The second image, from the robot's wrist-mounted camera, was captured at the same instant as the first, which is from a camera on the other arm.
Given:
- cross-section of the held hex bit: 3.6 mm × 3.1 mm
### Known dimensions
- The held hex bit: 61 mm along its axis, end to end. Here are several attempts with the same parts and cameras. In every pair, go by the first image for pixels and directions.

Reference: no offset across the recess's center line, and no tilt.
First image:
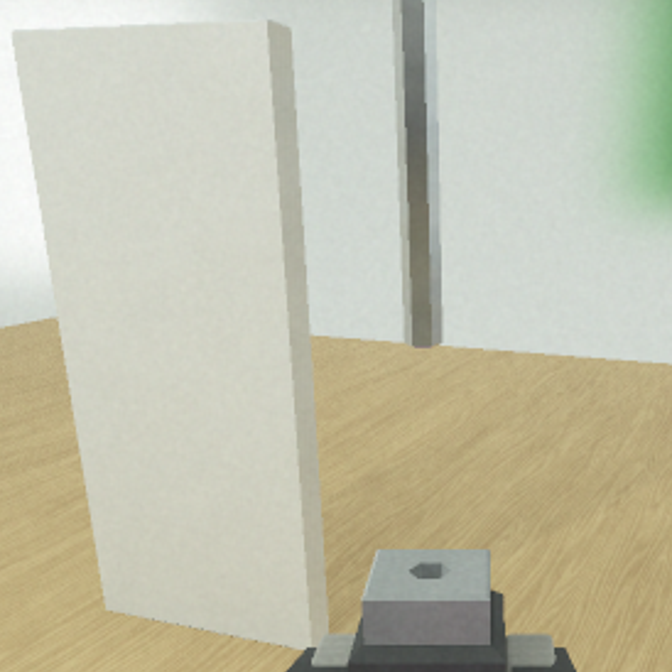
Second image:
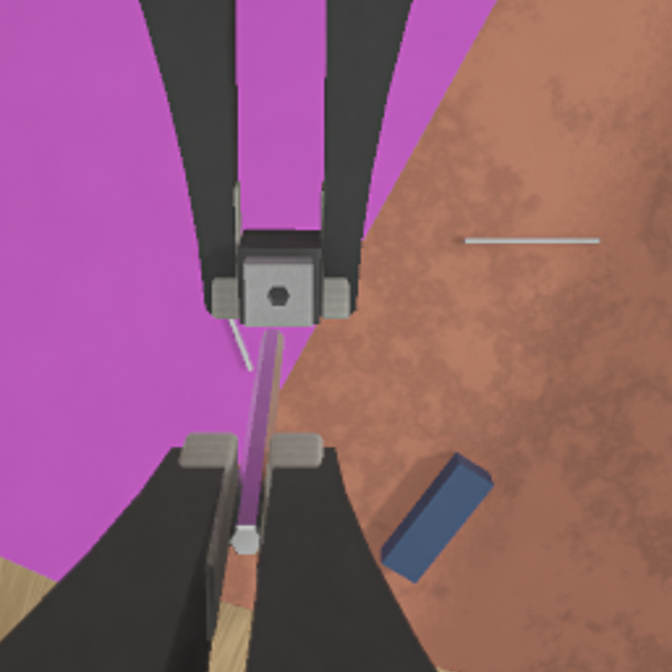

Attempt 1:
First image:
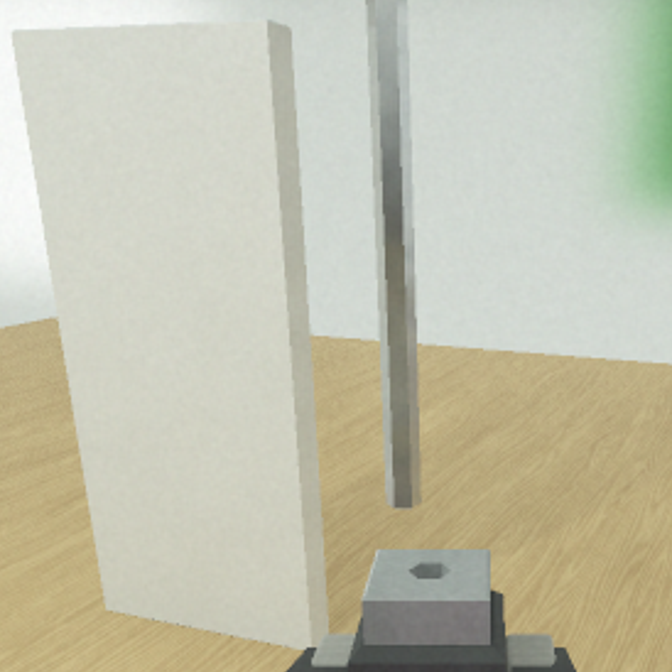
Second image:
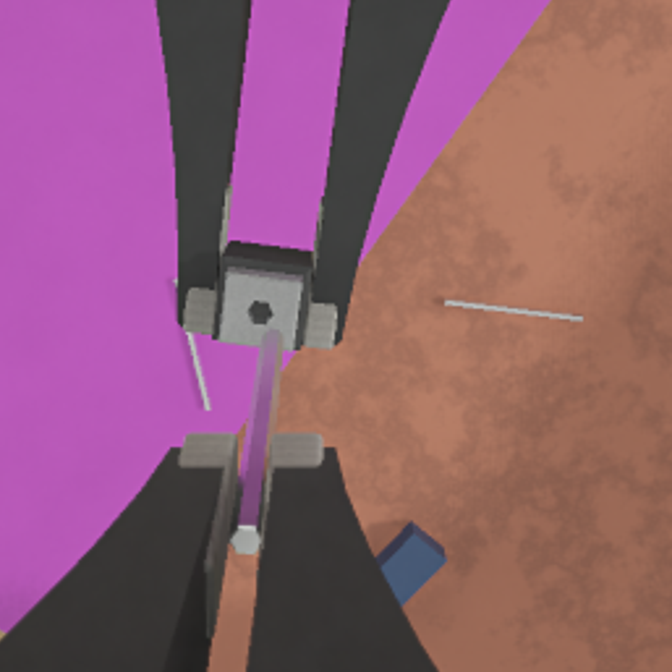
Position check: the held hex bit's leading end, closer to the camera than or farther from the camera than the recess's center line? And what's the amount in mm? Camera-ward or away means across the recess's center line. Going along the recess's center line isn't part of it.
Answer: 2.4 mm farther
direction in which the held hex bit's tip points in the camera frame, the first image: [0.00, 0.95, 0.31]

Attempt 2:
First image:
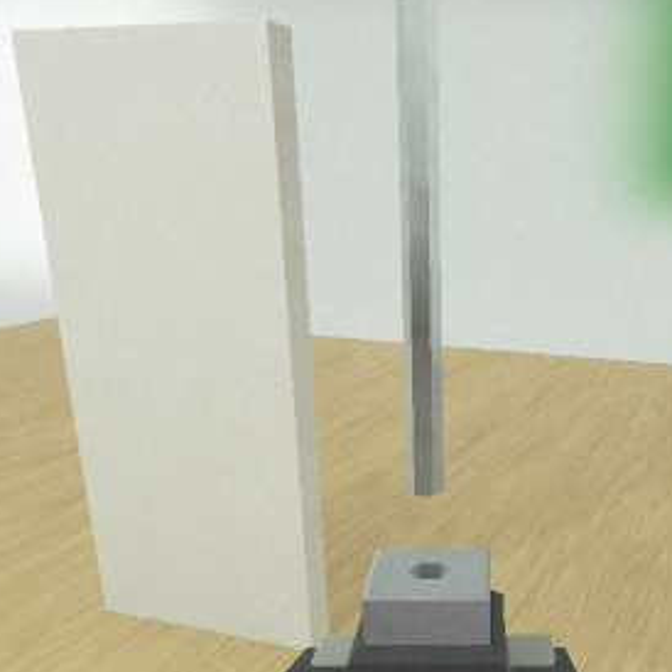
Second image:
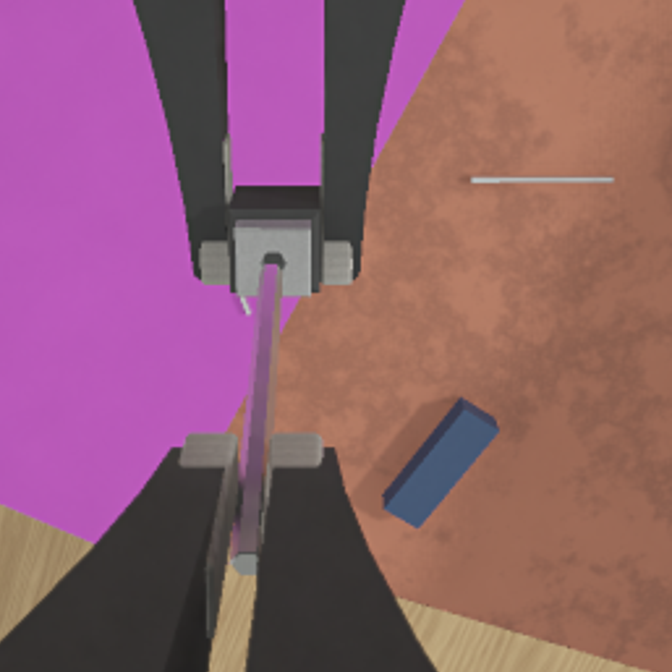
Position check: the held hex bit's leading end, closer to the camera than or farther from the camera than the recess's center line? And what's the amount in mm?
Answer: 1.7 mm closer
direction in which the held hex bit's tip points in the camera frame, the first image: [0.00, 0.98, 0.22]
